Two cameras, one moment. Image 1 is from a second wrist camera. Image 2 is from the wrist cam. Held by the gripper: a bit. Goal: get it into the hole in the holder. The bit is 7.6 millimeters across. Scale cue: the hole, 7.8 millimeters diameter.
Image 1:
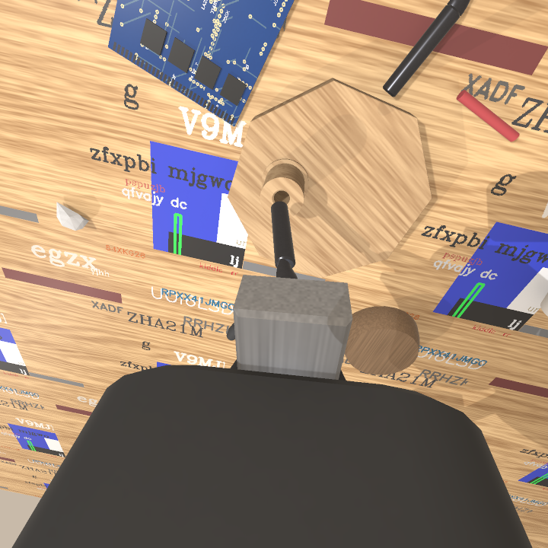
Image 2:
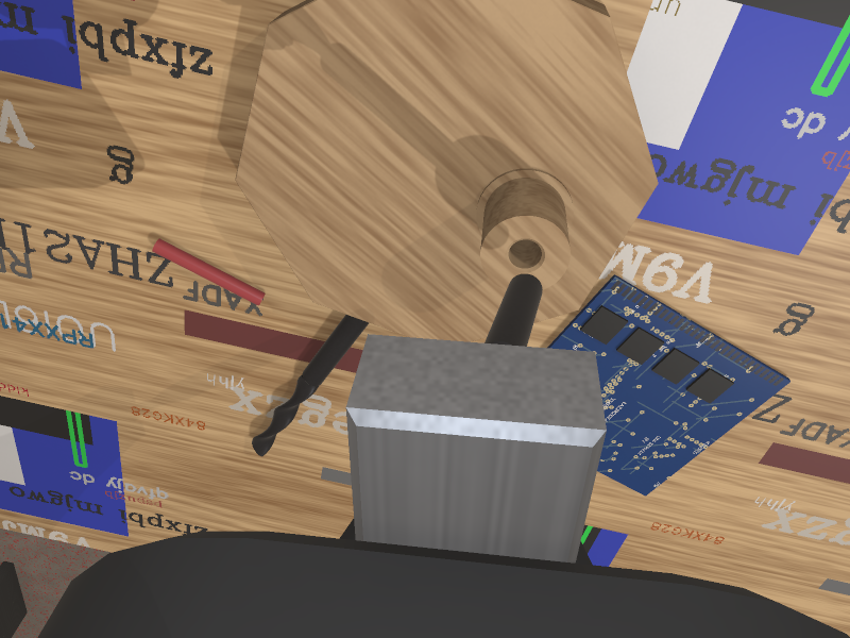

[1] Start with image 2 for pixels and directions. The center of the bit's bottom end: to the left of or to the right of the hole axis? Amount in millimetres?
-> 0.1 mm right

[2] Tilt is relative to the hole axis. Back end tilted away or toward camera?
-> toward

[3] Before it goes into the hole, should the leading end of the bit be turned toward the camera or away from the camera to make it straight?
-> toward

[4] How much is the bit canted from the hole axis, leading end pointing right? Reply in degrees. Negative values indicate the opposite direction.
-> 8

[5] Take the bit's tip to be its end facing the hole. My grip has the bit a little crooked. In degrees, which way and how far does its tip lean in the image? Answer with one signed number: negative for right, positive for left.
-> -8°

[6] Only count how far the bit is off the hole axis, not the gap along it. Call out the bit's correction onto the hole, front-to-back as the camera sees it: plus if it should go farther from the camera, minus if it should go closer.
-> -1.2 mm

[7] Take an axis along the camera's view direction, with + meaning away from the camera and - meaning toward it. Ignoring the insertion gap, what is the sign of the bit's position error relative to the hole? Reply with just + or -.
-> +
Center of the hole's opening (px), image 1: [281, 198]
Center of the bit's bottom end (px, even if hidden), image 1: [279, 207]
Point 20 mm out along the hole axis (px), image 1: [278, 217]
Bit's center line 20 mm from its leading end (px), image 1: [282, 236]
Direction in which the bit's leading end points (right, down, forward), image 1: [-0.04, -0.72, 0.69]
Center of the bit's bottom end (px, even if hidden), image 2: [525, 288]
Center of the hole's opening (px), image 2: [525, 255]
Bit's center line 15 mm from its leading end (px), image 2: [516, 315]
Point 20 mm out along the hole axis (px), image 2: [525, 303]
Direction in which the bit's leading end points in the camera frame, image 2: [0.26, -0.41, 0.88]
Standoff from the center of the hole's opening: 12.3 mm
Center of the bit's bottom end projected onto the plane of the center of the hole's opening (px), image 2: [525, 260]
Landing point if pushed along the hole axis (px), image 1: [281, 196]

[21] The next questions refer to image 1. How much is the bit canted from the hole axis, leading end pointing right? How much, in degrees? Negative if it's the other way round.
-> -10
